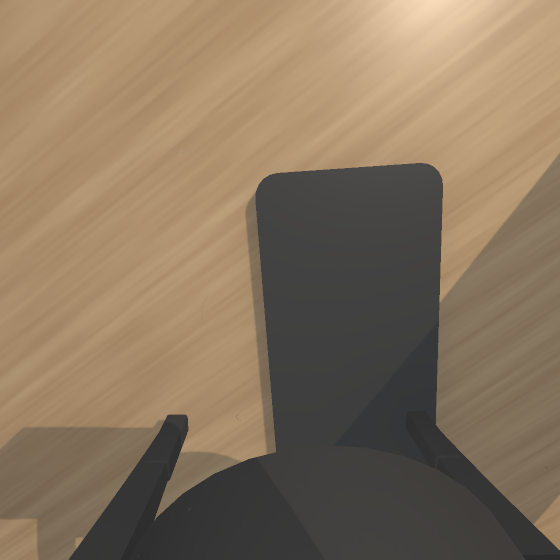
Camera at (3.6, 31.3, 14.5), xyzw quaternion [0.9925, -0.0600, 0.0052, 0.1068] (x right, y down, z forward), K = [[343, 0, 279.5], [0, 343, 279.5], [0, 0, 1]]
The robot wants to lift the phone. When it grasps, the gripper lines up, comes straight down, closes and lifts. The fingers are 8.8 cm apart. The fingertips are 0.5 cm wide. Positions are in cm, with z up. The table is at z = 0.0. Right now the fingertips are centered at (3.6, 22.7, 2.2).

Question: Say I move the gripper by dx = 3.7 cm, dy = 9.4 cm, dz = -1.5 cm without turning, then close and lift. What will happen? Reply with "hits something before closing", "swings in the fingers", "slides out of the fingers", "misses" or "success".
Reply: slides out of the fingers

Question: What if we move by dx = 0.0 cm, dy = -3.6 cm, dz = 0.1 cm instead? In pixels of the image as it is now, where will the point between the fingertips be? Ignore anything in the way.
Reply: (307, 497)

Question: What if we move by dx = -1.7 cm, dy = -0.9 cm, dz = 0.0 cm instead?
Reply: (258, 444)
